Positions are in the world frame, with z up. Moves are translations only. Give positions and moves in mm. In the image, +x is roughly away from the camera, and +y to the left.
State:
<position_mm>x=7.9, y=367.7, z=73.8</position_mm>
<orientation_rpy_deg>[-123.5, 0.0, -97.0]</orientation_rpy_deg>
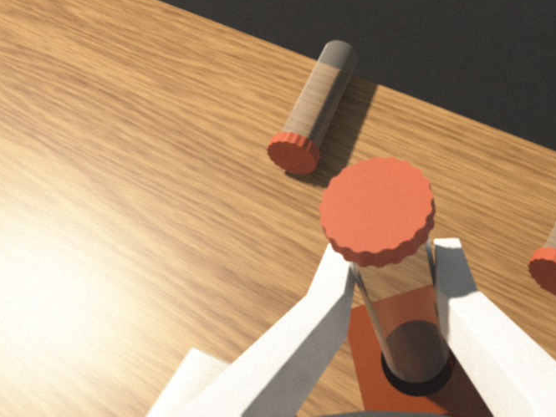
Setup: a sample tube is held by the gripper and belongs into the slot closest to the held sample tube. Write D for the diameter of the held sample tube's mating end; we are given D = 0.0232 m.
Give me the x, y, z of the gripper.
x=7.9, y=367.7, z=73.8

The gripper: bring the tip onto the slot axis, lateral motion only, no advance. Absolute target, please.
x=5.9, y=367.7, z=73.8
